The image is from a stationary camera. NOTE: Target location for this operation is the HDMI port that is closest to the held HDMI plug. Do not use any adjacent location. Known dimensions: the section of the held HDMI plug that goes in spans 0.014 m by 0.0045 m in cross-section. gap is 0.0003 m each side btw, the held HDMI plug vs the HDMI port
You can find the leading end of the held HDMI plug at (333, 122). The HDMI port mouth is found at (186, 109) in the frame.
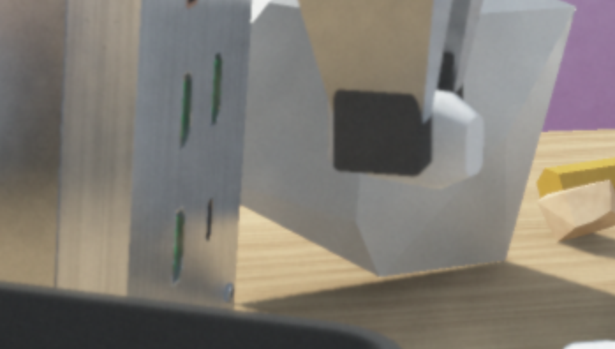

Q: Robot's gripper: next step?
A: Tilt the held HDMI plug's rear end 16° further from the camera, pivoting on its leading end. Shift the held HDMI plug 1.5 mm toward the bottom of the picture and 2.3 mm nearer to the camera. Then slide it straight in.
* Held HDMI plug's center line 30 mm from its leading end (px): (474, 145)
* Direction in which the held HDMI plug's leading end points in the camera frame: [-0.83, -0.13, 0.54]
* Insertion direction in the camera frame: [-0.95, -0.14, 0.28]
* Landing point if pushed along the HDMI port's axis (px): (191, 101)
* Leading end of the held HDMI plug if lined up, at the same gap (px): (329, 130)
